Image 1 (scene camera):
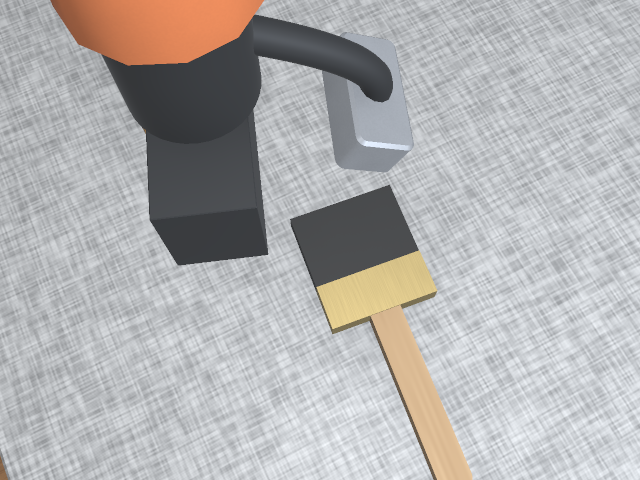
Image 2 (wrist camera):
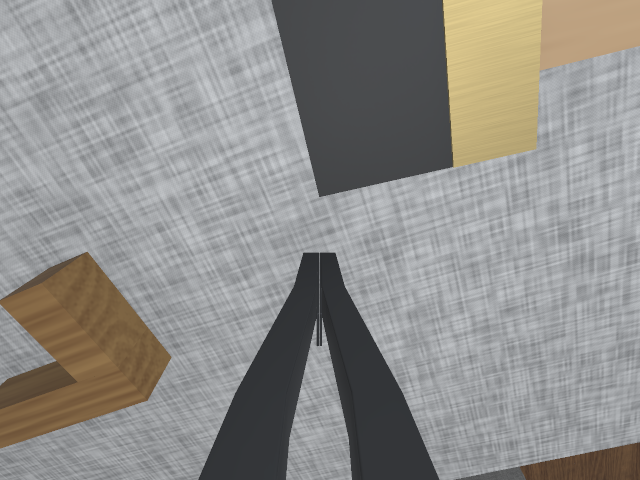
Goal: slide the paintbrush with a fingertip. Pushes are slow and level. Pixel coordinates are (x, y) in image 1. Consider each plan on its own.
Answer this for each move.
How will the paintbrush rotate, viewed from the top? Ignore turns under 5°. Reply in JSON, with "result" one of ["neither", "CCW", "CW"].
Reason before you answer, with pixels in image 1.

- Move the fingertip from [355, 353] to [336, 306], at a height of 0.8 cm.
Center of mass: [380, 302]
Looking along the push, its line passes 2.4 cm left of the center of mass.
Pushing on the left turns it clockwise.
Answer: {"result": "CW"}

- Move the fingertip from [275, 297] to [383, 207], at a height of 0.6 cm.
Center of mass: [380, 302]
Looking along the push, its line passes 4.3 cm left of the center of mass.
Pushing on the left turns it clockwise.
Answer: {"result": "CW"}
